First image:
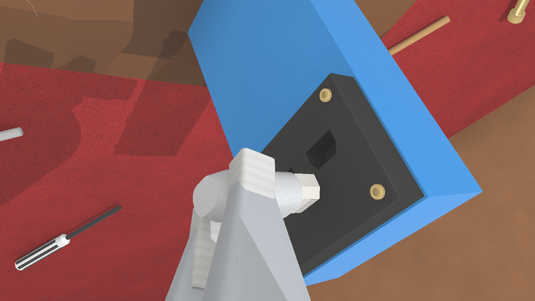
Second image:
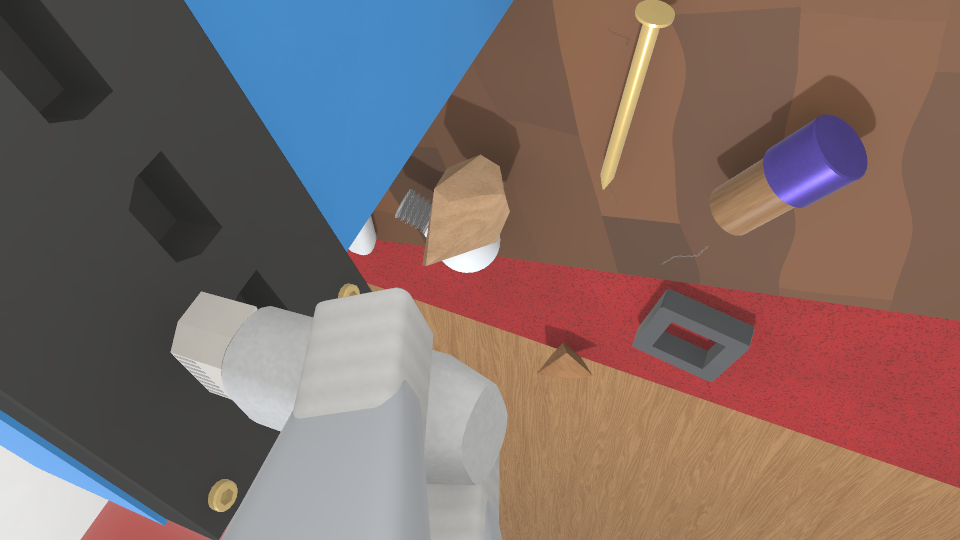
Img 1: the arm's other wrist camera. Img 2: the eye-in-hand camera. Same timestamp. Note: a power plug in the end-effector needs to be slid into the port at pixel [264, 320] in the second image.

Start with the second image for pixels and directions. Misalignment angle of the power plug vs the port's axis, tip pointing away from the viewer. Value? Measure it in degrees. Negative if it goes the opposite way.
-5
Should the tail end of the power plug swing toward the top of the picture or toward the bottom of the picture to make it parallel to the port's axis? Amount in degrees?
2° up
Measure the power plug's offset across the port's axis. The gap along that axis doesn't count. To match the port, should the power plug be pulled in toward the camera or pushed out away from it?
Pushed out
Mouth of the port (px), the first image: (322, 151)
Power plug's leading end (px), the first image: (305, 195)
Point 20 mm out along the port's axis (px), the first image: (277, 150)
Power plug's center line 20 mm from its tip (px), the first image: (262, 195)
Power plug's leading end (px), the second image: (207, 346)
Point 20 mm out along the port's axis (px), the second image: (367, 343)
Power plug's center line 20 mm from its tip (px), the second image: (329, 385)
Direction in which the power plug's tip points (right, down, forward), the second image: [-0.89, -0.19, 0.41]
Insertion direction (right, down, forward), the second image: [-0.87, -0.13, 0.48]
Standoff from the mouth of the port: 5 mm
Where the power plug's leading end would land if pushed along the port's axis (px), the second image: (180, 339)
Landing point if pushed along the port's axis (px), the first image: (317, 194)
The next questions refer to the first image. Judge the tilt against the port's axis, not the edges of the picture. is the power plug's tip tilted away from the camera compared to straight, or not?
yes
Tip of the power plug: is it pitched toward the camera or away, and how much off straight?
Away, 4°
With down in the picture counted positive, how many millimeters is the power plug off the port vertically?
15 mm
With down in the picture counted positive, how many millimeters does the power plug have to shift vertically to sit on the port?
-15 mm
